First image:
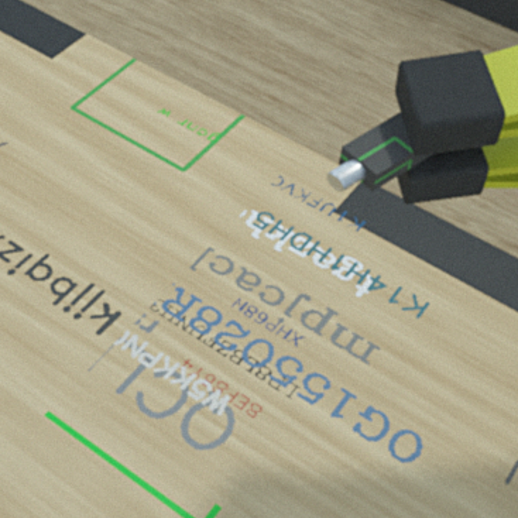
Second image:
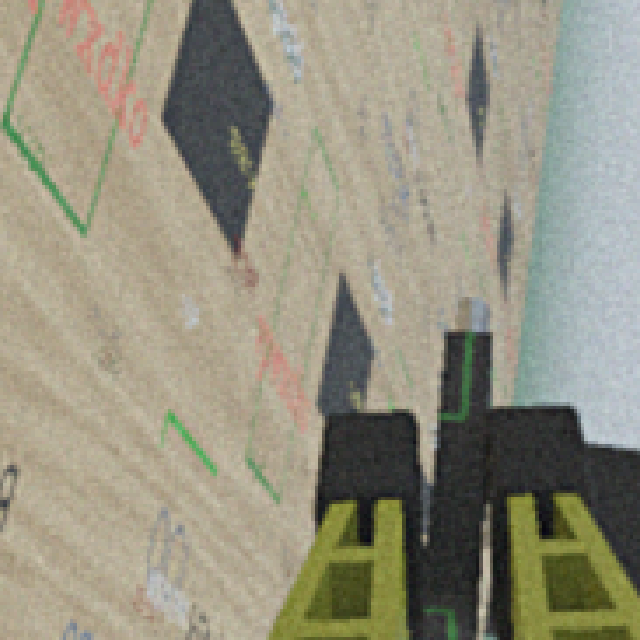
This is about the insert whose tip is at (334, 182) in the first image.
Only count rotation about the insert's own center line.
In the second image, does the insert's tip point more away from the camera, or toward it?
away
